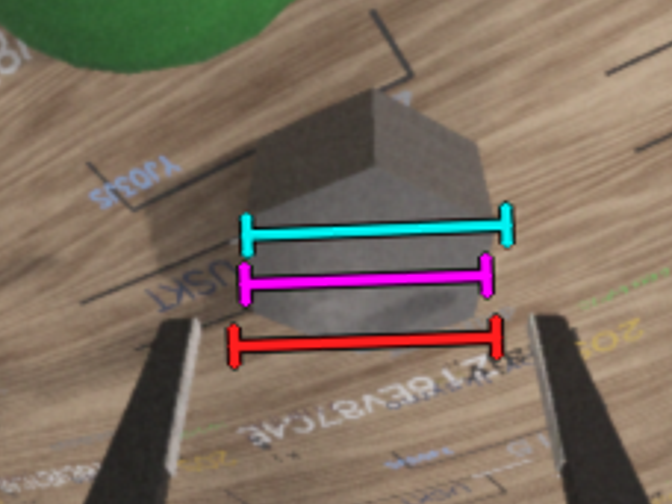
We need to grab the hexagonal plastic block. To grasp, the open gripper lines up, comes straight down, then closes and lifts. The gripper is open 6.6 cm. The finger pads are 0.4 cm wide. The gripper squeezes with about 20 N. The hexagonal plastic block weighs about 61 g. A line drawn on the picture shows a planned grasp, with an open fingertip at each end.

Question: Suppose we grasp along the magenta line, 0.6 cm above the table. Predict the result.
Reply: It slips out as the fingers close.
